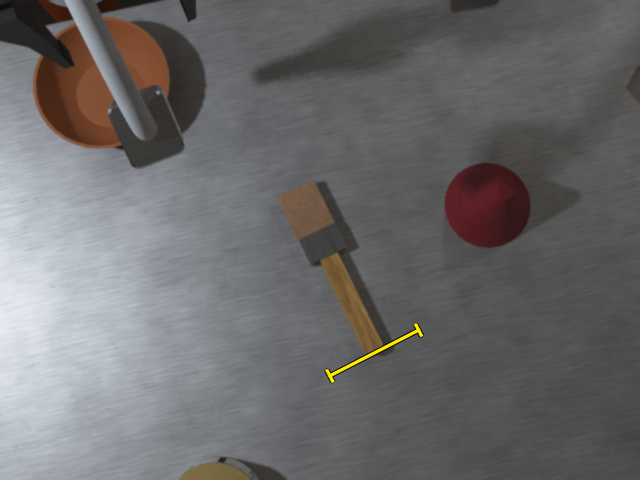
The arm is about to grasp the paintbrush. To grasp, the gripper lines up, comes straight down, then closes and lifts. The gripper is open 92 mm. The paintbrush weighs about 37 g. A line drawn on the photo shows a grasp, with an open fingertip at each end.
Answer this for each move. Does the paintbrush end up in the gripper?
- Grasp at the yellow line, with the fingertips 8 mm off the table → Yes.
